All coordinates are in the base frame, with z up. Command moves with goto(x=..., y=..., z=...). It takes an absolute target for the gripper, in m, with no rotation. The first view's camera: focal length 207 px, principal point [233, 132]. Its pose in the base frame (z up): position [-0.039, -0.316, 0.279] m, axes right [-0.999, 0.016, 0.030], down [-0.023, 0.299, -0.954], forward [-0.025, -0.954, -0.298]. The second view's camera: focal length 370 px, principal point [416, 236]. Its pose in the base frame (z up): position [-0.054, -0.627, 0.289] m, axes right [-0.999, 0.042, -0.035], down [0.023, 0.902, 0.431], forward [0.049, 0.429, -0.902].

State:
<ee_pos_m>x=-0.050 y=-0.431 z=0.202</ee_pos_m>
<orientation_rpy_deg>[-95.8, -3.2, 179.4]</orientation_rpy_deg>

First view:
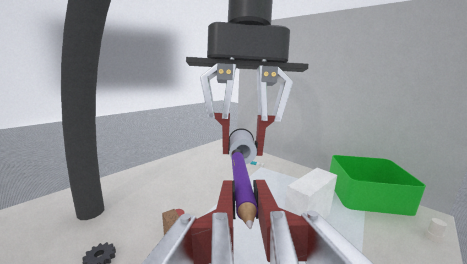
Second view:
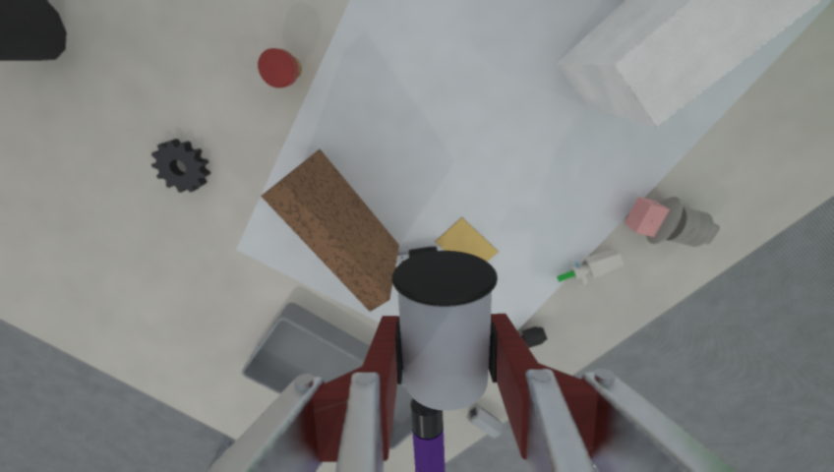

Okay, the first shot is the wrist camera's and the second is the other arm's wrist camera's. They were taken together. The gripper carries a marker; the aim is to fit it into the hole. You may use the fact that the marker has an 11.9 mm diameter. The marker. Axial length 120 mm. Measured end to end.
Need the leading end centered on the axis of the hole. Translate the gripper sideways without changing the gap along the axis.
goto(x=-0.057, y=-0.431, z=0.201)
